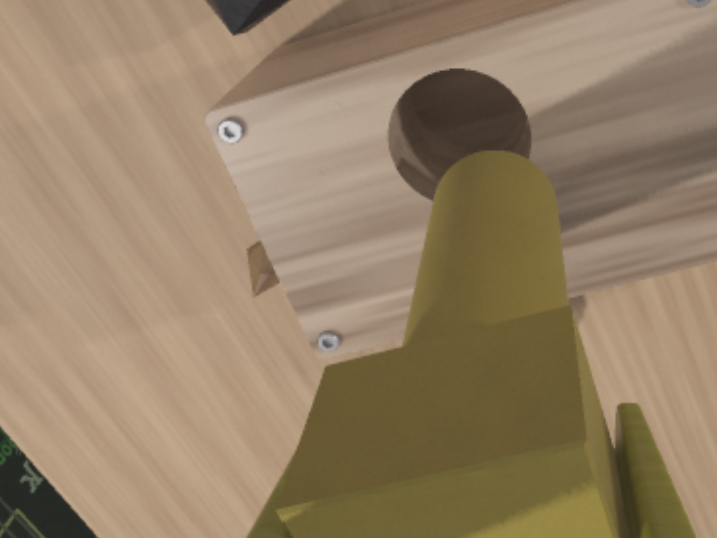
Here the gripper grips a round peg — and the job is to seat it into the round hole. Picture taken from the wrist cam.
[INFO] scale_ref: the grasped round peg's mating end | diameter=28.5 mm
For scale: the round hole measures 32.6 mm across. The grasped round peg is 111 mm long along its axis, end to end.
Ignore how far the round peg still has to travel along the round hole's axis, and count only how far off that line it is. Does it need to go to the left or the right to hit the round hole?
left
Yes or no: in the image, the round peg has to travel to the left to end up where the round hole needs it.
Yes
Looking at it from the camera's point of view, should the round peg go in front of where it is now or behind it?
front
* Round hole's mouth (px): (459, 140)
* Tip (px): (495, 209)
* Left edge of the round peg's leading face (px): (433, 202)
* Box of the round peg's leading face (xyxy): [433, 150, 556, 264]
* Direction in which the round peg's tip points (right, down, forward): [0.00, -0.48, 0.88]
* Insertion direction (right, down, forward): [0.00, -0.48, 0.88]
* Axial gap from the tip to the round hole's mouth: 0.52 cm
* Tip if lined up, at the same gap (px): (458, 148)
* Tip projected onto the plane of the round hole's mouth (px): (495, 200)
